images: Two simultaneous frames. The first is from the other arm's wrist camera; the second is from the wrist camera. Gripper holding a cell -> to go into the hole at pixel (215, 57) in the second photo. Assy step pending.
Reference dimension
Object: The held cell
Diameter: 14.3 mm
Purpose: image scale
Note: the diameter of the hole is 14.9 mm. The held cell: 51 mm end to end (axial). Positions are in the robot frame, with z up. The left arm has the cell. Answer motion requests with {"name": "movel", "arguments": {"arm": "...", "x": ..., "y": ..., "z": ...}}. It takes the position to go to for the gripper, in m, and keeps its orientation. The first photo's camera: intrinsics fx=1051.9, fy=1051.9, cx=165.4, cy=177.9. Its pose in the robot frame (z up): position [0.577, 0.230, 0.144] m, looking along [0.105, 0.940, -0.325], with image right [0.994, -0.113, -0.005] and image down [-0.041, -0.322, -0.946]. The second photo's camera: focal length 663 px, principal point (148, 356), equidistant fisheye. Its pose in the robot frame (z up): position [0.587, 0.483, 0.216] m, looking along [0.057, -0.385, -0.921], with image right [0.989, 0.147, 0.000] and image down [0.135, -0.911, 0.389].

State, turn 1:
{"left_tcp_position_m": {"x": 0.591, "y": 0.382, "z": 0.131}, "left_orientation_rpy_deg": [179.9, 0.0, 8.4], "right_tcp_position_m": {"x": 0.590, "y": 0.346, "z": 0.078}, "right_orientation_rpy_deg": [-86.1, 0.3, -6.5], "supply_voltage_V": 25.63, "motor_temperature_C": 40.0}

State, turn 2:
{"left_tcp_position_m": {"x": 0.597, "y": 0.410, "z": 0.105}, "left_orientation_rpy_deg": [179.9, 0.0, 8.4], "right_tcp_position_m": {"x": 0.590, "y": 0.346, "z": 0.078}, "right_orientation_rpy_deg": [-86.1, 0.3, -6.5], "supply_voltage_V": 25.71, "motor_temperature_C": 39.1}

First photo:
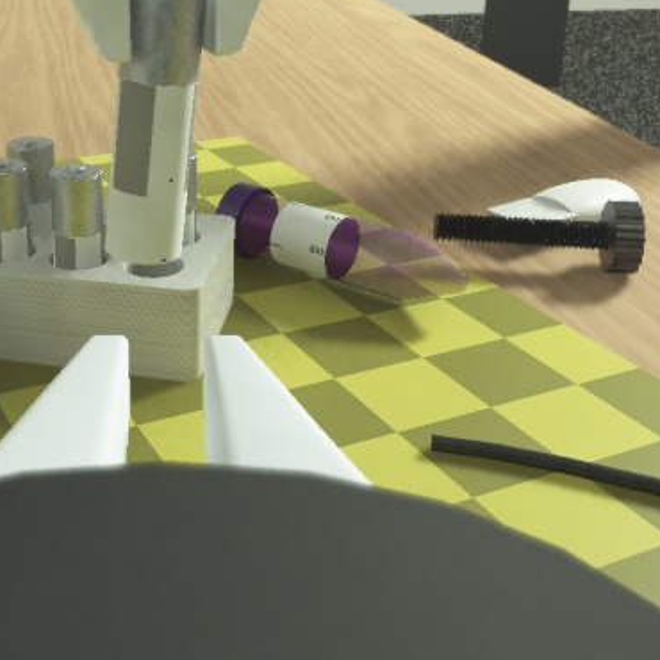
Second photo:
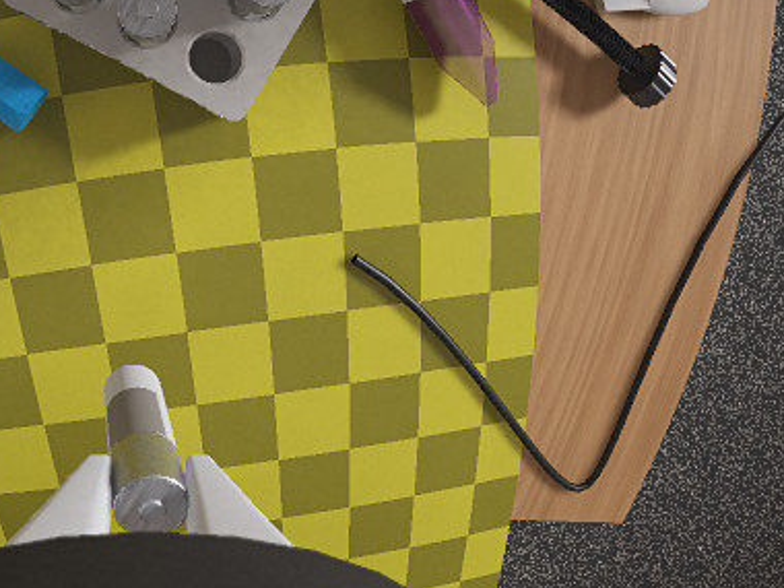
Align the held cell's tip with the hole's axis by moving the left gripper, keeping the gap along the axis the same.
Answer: {"name": "movel", "arguments": {"arm": "left", "x": 0.607, "y": 0.495, "z": 0.105}}
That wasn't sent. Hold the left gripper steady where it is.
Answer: {"name": "movel", "arguments": {"arm": "left", "x": 0.597, "y": 0.410, "z": 0.105}}
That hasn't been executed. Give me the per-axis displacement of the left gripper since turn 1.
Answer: {"x": 0.006, "y": 0.028, "z": -0.026}
